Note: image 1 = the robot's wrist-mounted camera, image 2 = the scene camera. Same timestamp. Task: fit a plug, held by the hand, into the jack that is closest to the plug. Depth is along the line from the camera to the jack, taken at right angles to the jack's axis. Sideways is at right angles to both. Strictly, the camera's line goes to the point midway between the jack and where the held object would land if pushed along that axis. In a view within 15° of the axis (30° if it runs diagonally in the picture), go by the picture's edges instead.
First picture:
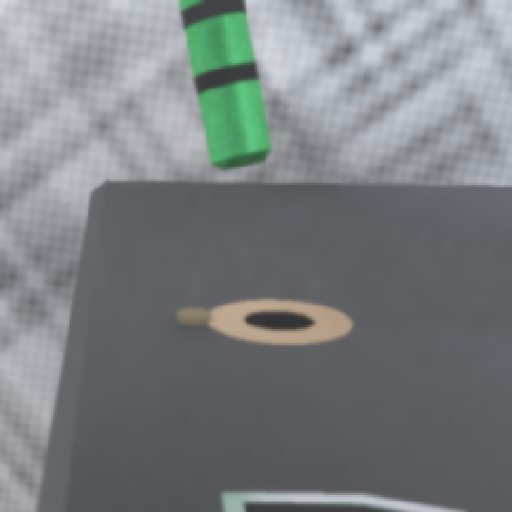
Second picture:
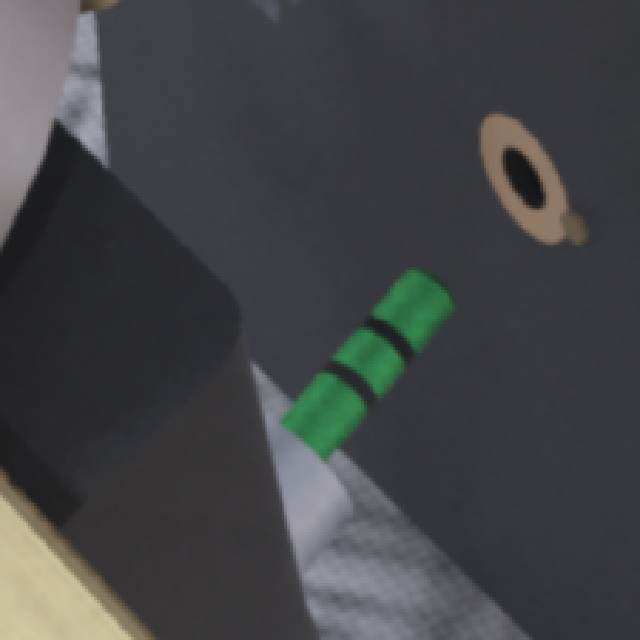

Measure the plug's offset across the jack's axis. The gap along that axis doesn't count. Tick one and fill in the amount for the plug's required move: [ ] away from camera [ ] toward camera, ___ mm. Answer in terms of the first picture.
Toward camera, 1.4 mm

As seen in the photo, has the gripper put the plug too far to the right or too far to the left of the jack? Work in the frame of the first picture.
It has put it too far to the left.

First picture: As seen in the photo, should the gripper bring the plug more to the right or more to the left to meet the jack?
It should bring it more to the right.

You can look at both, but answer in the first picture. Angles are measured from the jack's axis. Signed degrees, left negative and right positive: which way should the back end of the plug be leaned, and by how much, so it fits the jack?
+15°

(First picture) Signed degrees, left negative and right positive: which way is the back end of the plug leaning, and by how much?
-15°

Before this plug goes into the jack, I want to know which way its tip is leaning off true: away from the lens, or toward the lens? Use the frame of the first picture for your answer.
Toward the lens
